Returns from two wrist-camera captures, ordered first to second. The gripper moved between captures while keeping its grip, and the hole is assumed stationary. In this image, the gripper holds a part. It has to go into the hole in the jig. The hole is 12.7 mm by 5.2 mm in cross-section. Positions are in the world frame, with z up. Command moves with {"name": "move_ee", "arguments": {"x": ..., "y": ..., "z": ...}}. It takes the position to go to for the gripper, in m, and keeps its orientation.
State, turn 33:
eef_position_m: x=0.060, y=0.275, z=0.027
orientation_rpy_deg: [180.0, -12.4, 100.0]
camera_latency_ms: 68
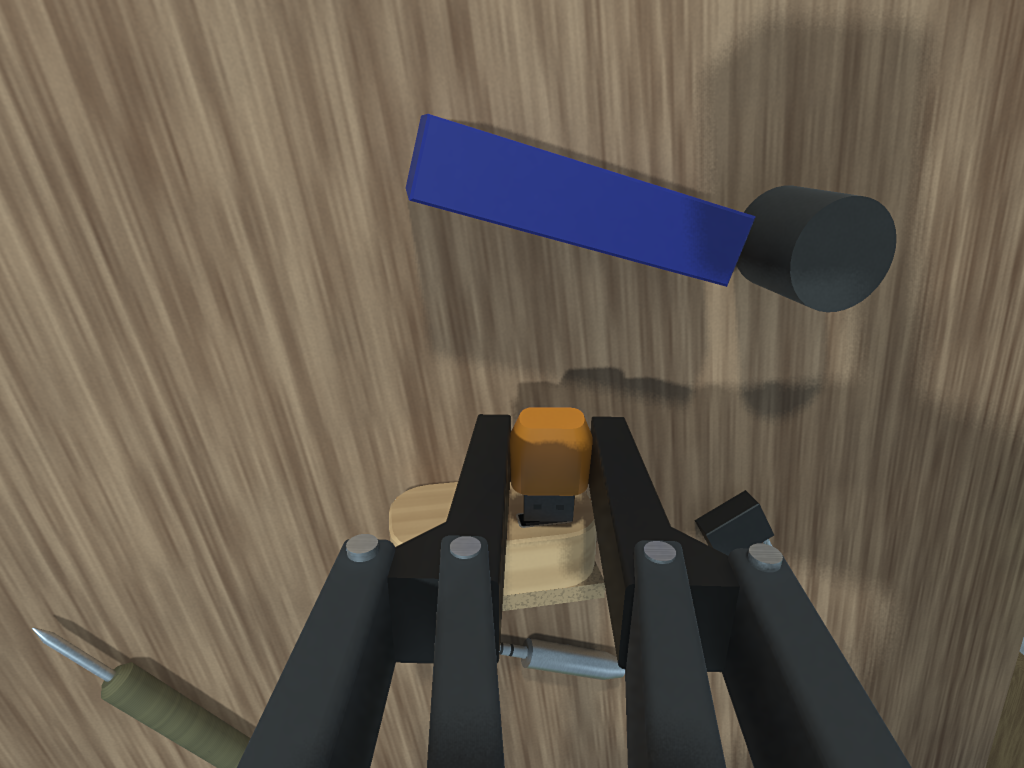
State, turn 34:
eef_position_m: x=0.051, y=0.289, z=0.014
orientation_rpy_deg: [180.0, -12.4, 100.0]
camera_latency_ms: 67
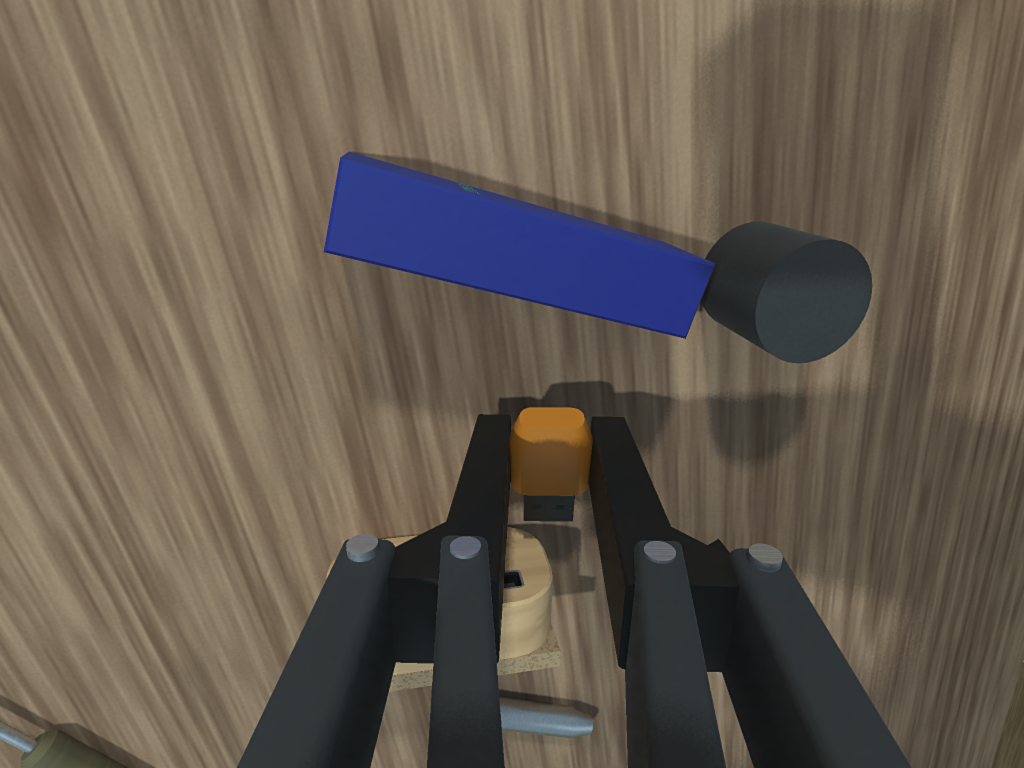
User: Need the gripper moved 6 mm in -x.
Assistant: {"name": "move_ee", "arguments": {"x": 0.045, "y": 0.289, "z": 0.014}}
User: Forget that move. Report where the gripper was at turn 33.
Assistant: x=0.060, y=0.275, z=0.027
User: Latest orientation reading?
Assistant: [180.0, -12.4, 100.0]
